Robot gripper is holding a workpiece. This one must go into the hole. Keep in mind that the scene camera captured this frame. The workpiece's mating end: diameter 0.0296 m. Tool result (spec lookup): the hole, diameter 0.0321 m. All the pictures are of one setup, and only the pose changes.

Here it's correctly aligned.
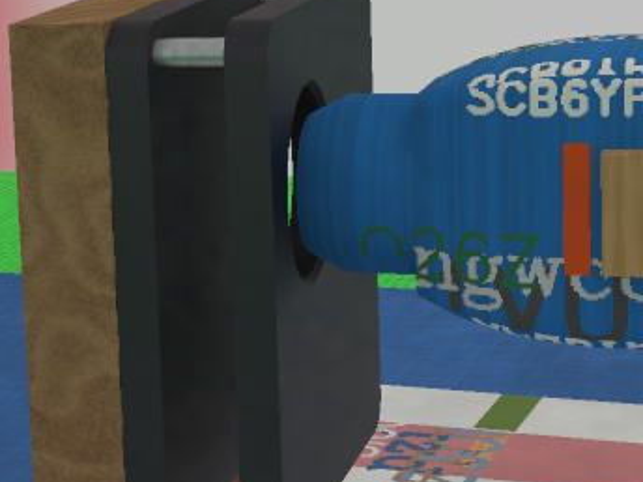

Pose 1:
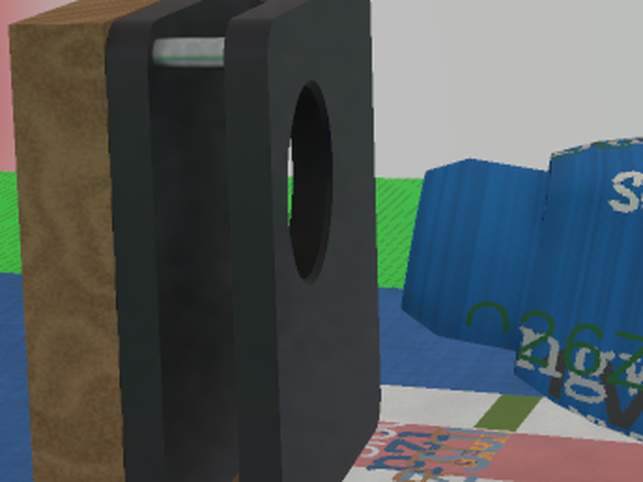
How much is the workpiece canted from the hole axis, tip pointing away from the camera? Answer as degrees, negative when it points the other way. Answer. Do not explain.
-8
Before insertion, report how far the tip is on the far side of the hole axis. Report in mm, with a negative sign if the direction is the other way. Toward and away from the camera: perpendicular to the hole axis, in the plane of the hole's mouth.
2.6
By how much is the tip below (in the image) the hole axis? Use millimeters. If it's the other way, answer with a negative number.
9.2
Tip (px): [413, 240]
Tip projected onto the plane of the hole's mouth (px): [313, 237]
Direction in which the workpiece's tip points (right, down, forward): [-0.95, -0.17, 0.26]

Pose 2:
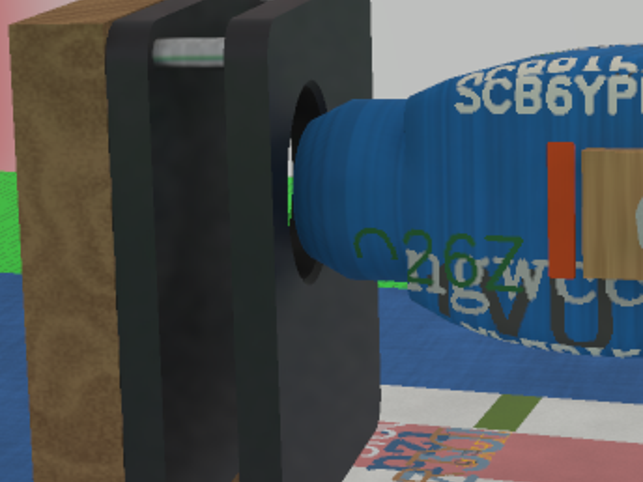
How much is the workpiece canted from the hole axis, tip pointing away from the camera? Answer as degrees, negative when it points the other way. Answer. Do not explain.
8
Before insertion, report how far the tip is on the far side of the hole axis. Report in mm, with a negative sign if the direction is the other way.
-2.6
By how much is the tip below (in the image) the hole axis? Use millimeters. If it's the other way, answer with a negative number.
0.9
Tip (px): [317, 188]
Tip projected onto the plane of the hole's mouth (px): [307, 187]
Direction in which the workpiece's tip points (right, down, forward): [-0.86, -0.02, 0.52]
